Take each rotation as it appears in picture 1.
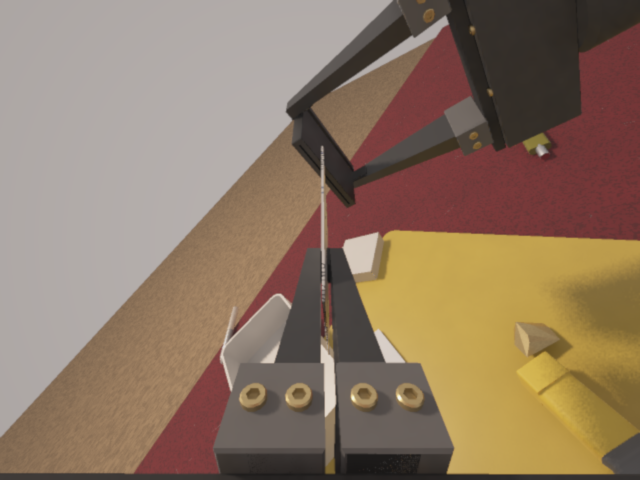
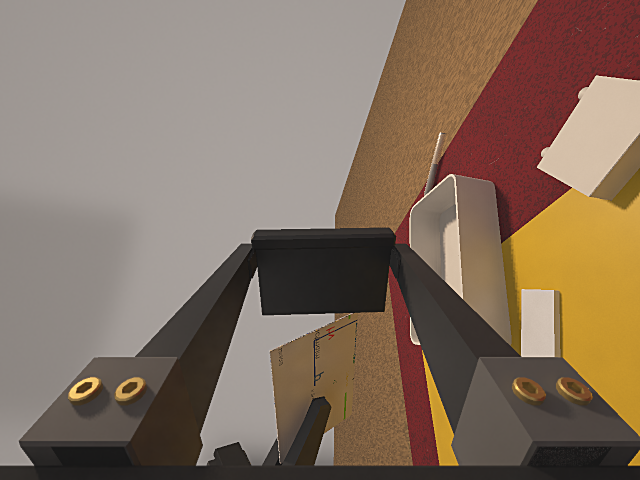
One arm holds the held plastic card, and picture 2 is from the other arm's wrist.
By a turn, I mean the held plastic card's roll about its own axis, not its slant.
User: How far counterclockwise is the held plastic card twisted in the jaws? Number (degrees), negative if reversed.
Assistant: +3
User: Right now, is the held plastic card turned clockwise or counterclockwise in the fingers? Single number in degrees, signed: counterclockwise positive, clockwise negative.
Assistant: +3
